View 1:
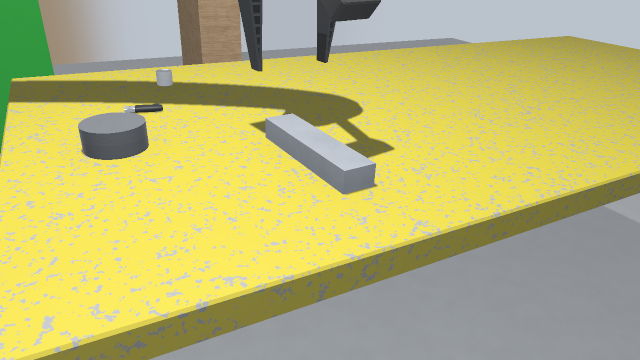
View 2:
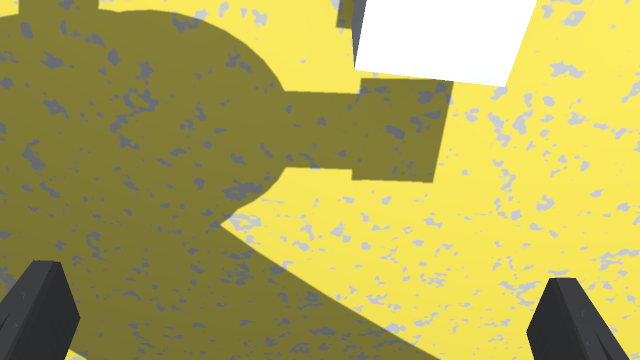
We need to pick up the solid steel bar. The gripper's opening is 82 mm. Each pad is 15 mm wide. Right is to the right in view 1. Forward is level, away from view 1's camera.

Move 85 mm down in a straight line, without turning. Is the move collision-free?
No
